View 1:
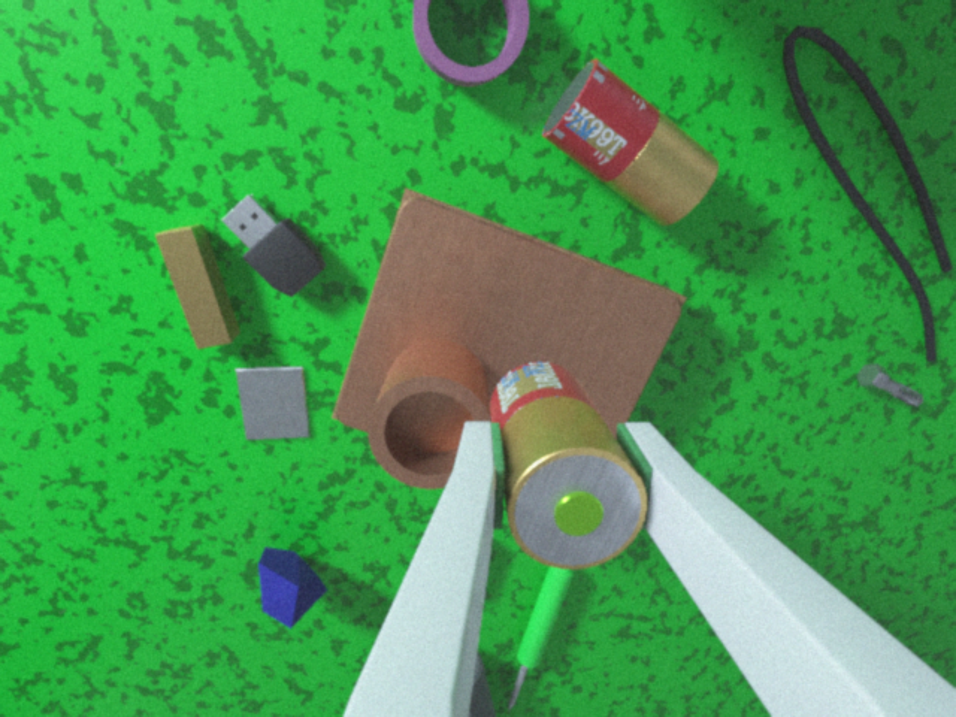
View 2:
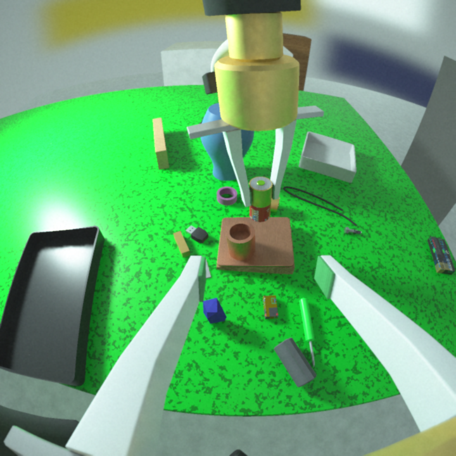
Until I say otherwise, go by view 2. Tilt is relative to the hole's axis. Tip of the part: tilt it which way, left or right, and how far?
2° to the right

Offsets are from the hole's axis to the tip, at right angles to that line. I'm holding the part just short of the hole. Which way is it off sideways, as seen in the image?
Right.

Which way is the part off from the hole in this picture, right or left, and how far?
Right, 25.0 mm

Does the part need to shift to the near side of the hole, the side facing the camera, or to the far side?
near

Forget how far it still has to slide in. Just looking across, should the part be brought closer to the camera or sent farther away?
closer
